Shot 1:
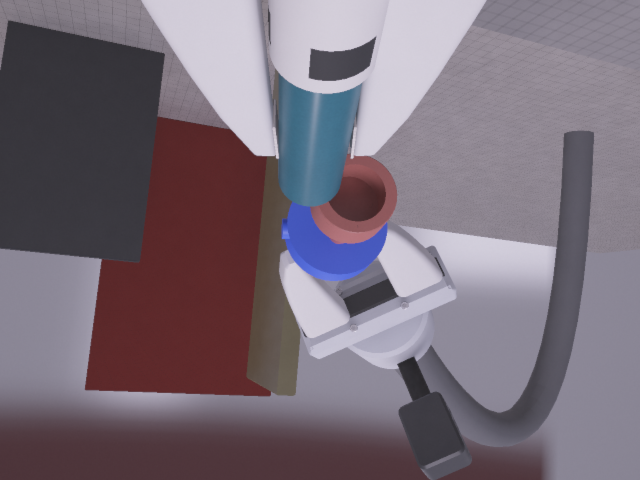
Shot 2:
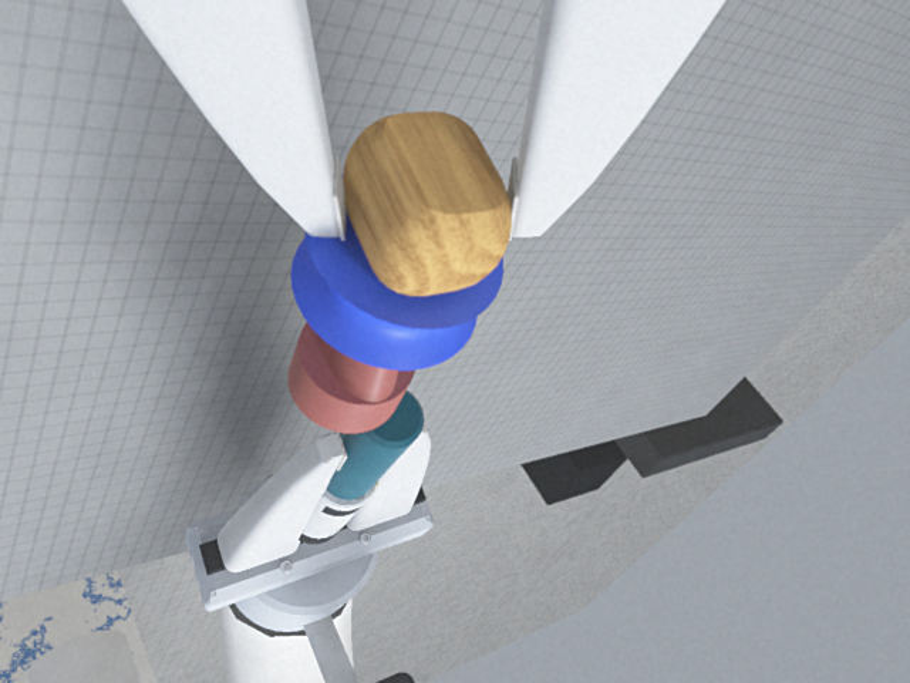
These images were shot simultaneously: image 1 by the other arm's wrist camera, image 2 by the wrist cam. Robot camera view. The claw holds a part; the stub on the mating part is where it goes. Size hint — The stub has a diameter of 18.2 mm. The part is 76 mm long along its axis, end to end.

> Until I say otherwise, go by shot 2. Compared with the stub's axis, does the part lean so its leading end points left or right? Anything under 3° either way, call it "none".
none
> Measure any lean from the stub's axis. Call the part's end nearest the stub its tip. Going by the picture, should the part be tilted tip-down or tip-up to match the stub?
tip-up
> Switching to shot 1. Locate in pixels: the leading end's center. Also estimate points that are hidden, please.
(356, 192)
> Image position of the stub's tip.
(309, 180)
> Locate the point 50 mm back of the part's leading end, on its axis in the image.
(333, 231)
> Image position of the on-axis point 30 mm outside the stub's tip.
(304, 221)
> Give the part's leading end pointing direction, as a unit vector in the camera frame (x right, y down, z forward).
[0.13, -0.24, -0.96]
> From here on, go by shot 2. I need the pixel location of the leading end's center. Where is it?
(344, 382)
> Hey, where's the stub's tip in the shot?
(393, 414)
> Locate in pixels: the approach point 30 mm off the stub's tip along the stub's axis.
(427, 371)
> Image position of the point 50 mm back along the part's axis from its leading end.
(403, 253)
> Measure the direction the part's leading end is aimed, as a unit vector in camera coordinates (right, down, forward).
[-0.33, 0.54, 0.77]
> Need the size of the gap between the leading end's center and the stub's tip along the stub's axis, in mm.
18.6 mm
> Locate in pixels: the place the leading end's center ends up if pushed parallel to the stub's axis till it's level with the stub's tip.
(328, 409)
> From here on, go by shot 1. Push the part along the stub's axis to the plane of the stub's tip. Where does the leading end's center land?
(364, 164)
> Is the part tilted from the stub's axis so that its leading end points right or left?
right
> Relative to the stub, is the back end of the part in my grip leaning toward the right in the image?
No
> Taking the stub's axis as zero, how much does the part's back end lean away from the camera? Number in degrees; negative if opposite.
7
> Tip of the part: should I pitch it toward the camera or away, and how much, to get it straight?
Away, 7°
